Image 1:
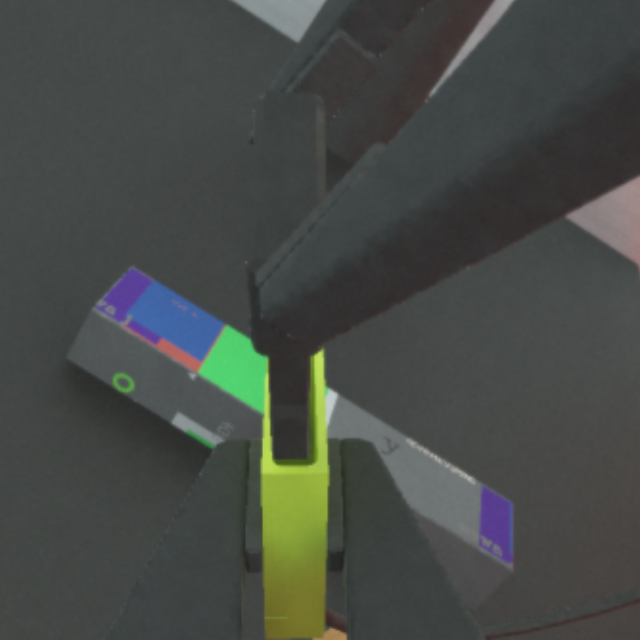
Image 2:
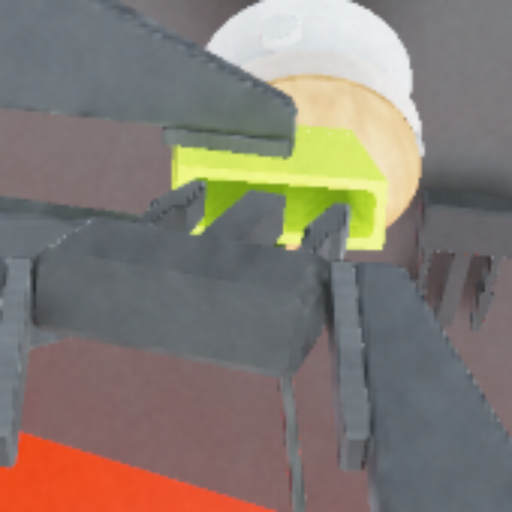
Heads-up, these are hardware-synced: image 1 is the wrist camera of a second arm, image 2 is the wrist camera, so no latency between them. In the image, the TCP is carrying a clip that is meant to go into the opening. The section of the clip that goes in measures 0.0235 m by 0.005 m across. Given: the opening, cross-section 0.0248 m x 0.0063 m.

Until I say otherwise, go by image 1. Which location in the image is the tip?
(291, 390)
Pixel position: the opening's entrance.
(295, 402)
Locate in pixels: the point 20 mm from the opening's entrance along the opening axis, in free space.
(295, 290)
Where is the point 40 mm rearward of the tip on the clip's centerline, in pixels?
(288, 197)
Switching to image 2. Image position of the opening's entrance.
(280, 208)
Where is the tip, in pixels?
(267, 211)
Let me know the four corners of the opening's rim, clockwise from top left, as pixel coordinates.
(187, 176), (377, 191), (373, 239), (183, 225)
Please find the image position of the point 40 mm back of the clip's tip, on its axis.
(173, 301)
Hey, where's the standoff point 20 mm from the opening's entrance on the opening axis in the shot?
(295, 253)
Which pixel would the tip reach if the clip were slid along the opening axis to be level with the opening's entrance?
(265, 203)
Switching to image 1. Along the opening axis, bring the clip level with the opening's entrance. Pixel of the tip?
(291, 412)
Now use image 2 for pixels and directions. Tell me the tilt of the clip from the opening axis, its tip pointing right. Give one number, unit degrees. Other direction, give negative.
+16
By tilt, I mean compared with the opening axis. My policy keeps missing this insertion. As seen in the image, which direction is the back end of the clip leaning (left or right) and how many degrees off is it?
Left, 16 degrees
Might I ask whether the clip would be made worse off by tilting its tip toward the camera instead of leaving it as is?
No
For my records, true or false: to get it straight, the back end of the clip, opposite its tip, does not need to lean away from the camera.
False
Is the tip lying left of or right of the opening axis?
left
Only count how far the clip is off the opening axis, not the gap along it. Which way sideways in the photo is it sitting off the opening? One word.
left
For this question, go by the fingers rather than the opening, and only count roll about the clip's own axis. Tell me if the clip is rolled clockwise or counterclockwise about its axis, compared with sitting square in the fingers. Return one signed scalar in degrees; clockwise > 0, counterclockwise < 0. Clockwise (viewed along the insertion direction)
+5
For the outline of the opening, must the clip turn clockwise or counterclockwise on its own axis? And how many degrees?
counterclockwise, 1 degree
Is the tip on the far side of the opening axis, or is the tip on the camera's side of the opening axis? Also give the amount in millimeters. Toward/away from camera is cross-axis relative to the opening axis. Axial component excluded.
camera's side, 1.3 mm
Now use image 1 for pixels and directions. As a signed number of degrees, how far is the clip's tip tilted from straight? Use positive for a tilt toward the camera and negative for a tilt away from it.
-18°
